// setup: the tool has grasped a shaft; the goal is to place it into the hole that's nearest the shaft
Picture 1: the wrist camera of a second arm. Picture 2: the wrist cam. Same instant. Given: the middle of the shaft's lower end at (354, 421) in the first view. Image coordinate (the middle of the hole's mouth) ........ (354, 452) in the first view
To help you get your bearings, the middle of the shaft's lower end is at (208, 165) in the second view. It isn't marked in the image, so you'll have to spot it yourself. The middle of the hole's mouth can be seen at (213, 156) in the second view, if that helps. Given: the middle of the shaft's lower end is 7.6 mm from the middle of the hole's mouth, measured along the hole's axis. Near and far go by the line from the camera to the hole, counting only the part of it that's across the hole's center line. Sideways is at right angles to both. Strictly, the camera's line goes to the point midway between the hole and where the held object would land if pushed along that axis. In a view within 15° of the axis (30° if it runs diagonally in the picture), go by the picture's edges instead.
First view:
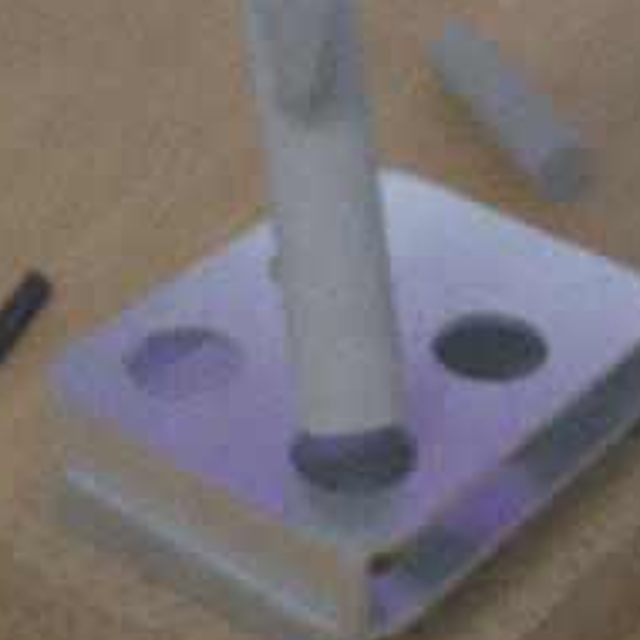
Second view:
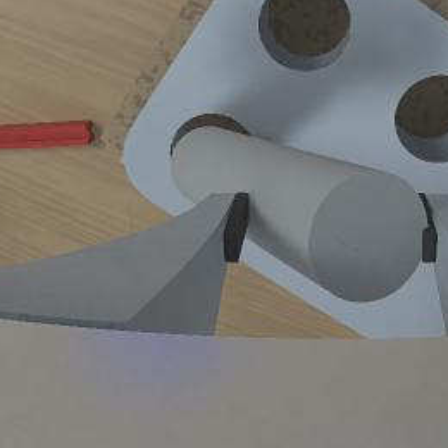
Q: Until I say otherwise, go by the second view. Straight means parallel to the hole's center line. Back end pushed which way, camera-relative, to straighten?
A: Away from the camera.
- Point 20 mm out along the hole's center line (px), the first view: (354, 368)
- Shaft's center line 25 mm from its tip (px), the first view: (336, 289)
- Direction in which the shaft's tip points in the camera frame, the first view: [0.12, 0.97, 0.20]
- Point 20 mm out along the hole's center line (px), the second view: (199, 181)
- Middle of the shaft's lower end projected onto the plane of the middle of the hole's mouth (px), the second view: (213, 156)
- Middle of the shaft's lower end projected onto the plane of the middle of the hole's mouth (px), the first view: (354, 452)

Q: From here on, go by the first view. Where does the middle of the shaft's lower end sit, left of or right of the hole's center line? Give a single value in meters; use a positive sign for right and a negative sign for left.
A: 0.000

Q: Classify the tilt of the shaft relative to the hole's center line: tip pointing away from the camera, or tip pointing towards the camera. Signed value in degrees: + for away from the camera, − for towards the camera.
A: -28

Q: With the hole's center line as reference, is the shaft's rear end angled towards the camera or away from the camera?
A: Away
